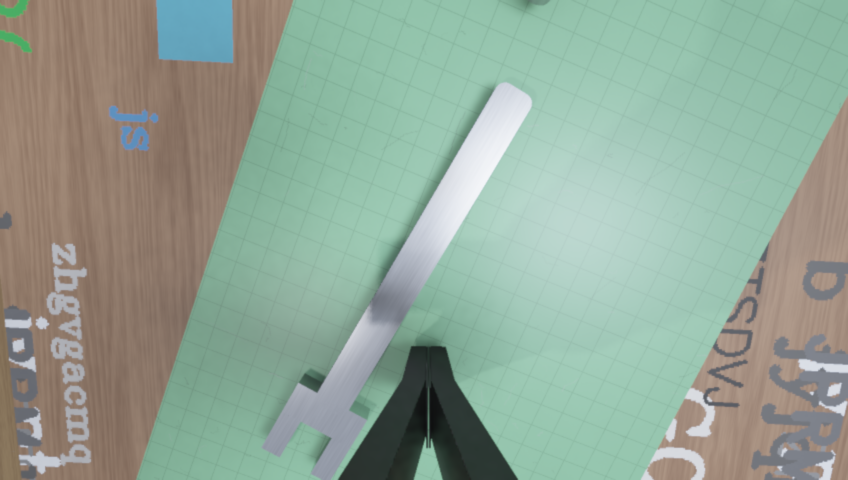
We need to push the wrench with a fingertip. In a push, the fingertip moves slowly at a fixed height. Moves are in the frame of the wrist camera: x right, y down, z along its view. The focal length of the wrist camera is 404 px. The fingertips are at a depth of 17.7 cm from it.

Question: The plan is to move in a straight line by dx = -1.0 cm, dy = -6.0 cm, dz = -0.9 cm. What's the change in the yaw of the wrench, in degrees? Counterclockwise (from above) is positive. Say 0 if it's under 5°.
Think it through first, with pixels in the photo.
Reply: The push goes from (428, 371) to (405, 234).
In the photo, it goes mostly up.
The center of mass is at (389, 305).
The push's line passes right of the center of mass.
Pushing up, right of the center of mass, turns it counterclockwise.
Answer: 15
